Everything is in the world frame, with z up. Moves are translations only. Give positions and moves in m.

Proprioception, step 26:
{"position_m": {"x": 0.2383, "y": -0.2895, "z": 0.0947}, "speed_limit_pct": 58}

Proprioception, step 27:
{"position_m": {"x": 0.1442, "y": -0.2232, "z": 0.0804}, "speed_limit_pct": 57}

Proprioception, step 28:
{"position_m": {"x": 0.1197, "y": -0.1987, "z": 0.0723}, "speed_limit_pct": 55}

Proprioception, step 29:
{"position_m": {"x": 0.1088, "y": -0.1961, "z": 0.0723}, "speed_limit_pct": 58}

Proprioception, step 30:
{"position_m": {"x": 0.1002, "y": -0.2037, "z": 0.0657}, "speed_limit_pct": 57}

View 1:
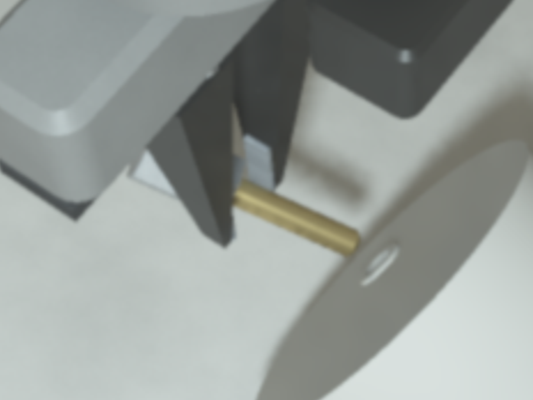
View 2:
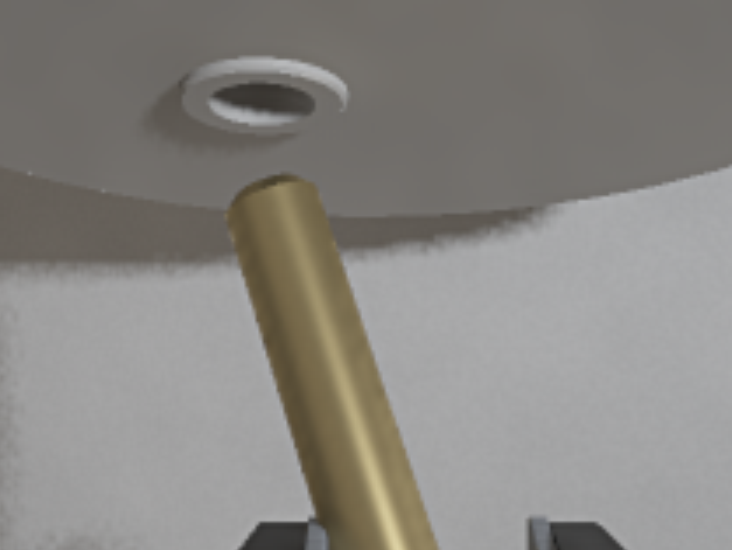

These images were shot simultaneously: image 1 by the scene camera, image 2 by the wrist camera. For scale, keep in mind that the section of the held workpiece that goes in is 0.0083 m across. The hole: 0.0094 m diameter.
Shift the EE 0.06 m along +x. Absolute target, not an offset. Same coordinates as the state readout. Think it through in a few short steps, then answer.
Now at {"x": 0.1002, "y": -0.2037, "z": 0.0657}
Move by {"x": 0.0600, "y": 0.0000, "z": 0.0000}
x: 0.1002 + 0.0600 = 0.1602
y: -0.2037 + 0.0000 = -0.2037
z: 0.0657 + 0.0000 = 0.0657
=> {"x": 0.1602, "y": -0.2037, "z": 0.0657}
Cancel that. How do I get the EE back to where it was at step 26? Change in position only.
{"x": 0.1381, "y": -0.0858, "z": 0.0290}
